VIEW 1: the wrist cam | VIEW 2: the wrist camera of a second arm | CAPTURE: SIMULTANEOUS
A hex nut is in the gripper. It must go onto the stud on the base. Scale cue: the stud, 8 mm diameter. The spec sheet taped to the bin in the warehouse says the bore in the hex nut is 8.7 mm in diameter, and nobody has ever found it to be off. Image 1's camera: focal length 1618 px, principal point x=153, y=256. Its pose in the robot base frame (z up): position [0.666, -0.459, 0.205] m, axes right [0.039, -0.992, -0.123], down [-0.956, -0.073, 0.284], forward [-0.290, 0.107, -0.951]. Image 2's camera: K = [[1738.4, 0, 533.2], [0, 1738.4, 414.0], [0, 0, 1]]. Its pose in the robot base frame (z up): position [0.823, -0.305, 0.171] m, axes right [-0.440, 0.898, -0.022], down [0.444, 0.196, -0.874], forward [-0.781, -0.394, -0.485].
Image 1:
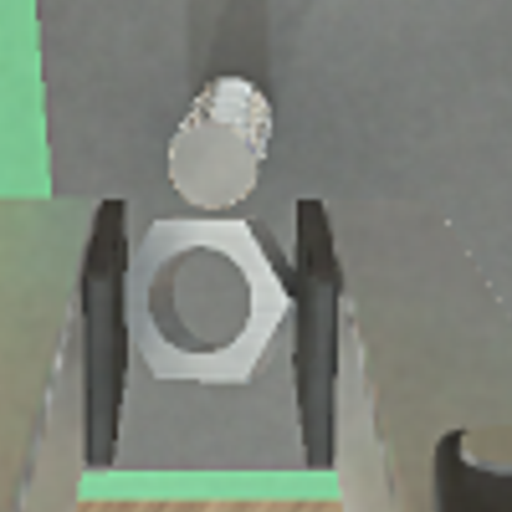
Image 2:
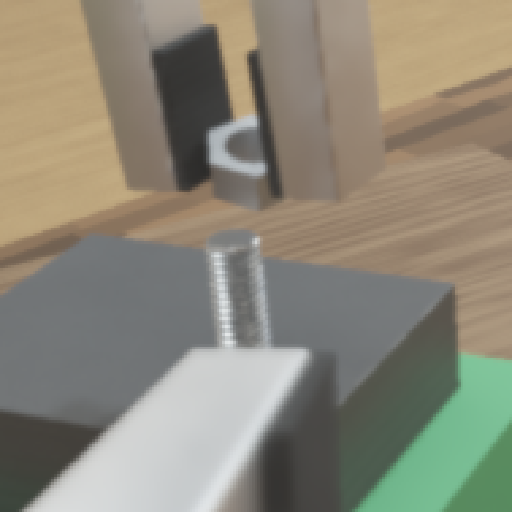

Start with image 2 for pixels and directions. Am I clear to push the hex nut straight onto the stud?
No. Tilt the hex nut's tail end 17 degrees farther from the camera, pivoting on its leading end. Shift the hex nut 4.4 mm left and 8.9 mm closer to the camera. Then push it straight on.
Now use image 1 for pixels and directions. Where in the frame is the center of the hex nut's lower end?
x=222, y=294
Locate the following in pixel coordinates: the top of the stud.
x=212, y=166
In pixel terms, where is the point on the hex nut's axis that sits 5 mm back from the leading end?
x=205, y=298
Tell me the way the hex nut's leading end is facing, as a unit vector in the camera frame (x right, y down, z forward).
[0.31, -0.05, 0.95]
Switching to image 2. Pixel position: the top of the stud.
x=232, y=238
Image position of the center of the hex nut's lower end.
x=256, y=182
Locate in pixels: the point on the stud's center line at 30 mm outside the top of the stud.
x=208, y=36
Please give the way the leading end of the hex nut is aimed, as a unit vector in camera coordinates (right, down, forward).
[-0.06, 0.70, 0.71]
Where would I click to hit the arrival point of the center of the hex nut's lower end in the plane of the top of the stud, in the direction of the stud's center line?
x=259, y=213
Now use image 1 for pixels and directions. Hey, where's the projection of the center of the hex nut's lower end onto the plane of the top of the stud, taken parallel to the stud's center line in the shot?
x=226, y=276
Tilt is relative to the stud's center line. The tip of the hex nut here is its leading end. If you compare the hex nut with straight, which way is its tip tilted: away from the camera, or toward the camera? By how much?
Away from the camera, 10 degrees
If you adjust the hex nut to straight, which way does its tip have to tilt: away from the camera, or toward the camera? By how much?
Toward the camera, 10 degrees
